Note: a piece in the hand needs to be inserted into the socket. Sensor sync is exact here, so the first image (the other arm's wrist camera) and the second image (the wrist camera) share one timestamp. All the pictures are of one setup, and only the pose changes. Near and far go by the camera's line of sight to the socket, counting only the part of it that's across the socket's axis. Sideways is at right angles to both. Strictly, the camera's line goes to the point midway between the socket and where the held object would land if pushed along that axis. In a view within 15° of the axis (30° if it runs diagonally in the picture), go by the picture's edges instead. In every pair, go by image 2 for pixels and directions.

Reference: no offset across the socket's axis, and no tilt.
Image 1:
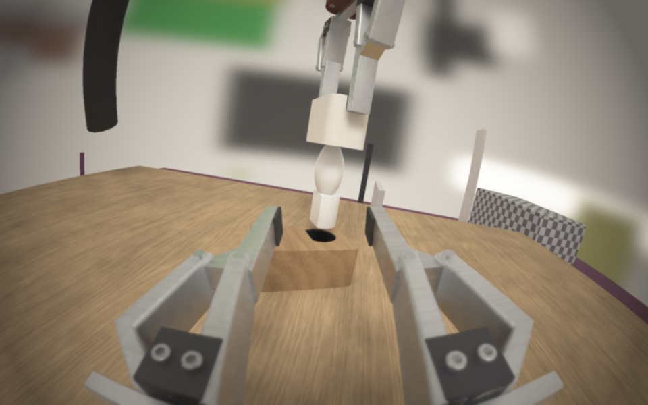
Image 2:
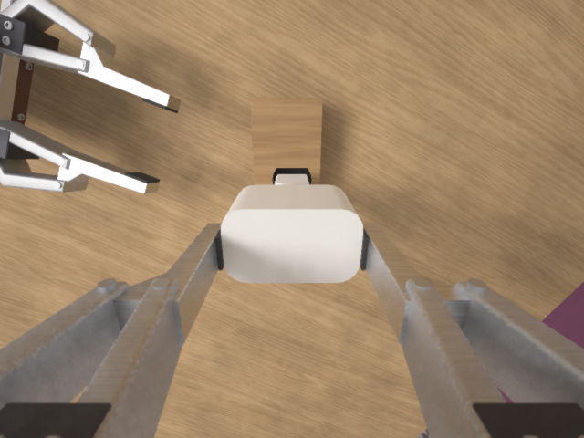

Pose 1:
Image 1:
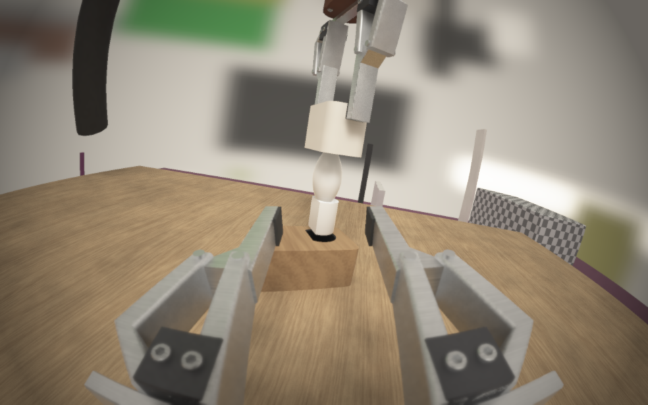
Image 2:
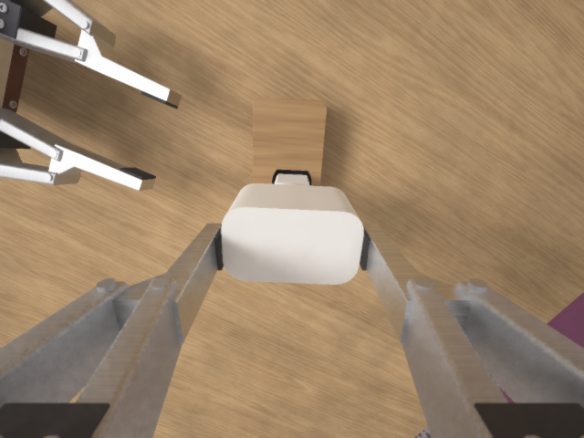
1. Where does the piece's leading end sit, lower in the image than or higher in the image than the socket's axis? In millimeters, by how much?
higher, 0.6 mm

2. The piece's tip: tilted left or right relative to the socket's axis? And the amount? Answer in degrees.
0°
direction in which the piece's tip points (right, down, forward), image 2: [0.00, -0.36, 0.93]

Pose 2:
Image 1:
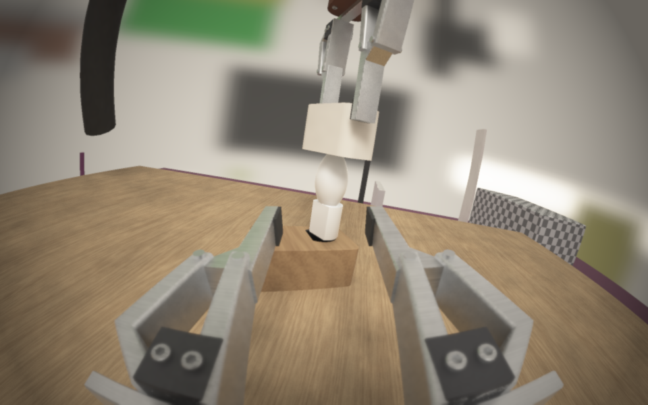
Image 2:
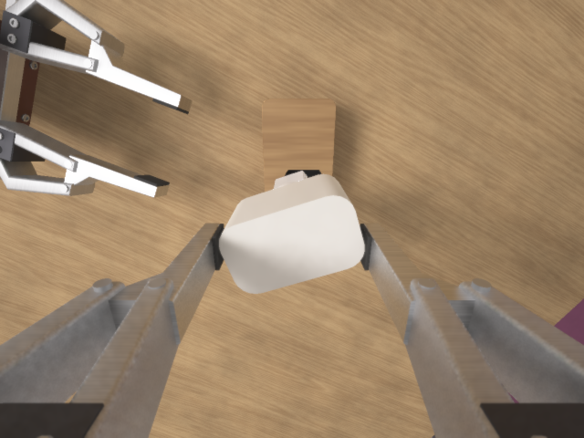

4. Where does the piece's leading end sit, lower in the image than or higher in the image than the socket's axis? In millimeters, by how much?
higher, 0.3 mm

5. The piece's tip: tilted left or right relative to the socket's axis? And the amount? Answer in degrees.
0°
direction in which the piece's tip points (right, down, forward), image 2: [0.00, -0.36, 0.93]

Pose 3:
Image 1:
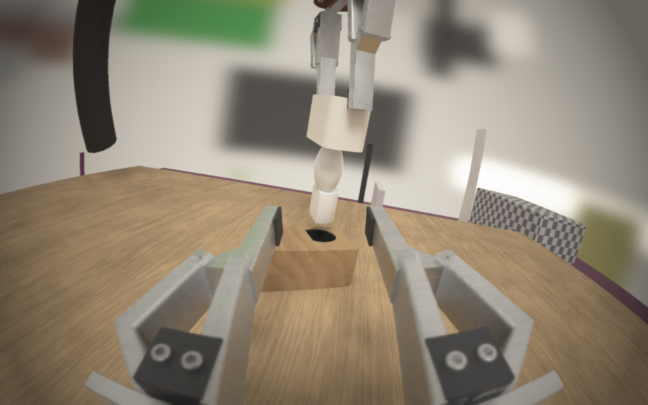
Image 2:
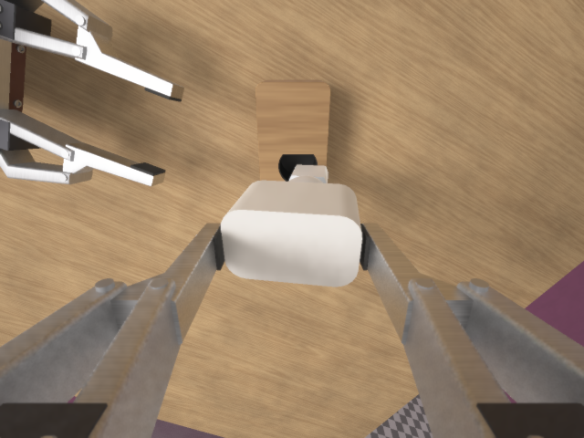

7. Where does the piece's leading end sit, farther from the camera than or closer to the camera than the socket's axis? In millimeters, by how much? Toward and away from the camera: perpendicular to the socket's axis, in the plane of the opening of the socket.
farther, 2.9 mm

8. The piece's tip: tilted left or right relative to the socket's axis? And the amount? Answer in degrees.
right, 8°
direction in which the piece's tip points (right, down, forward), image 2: [0.14, -0.43, 0.89]

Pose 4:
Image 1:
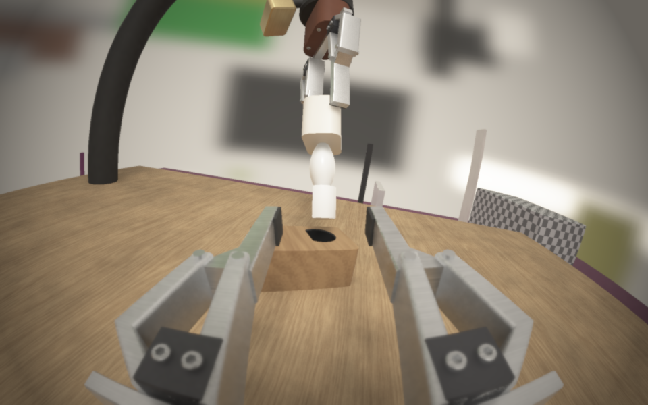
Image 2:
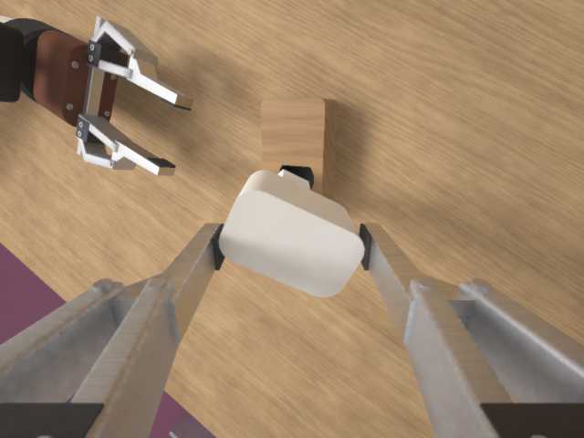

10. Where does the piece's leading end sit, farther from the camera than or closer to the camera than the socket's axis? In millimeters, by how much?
closer, 1.9 mm

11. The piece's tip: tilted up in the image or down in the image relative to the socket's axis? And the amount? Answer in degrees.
up, 12°
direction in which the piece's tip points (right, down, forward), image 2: [0.00, -0.36, 0.93]
